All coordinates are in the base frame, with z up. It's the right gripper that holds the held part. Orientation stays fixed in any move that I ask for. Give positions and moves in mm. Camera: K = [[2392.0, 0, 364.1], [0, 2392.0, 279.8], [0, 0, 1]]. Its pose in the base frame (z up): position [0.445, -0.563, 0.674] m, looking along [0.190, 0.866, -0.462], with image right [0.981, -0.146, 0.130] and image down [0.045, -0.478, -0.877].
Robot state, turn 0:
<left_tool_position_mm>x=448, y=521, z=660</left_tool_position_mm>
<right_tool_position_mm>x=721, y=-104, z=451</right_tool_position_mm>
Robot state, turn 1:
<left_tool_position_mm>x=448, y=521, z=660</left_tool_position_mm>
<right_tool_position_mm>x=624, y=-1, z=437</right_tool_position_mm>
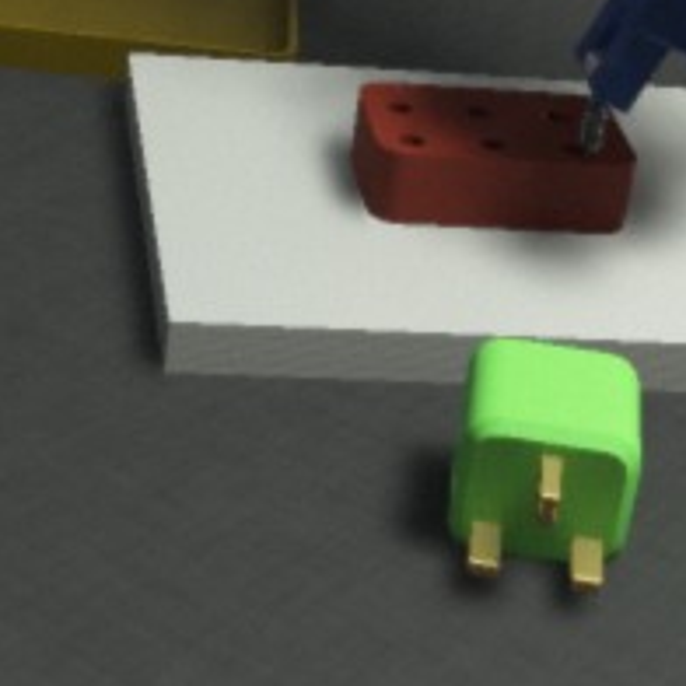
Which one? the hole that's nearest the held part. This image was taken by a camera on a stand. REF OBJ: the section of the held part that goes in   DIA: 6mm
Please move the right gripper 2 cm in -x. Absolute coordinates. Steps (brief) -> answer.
Now at x=624, y=-1, z=437
Move by x=-20, y=0, z=0
x: 624 - 20 = 604
y: -1 + 0 = -1
z: 437 + 0 = 437
So: x=604, y=-1, z=437
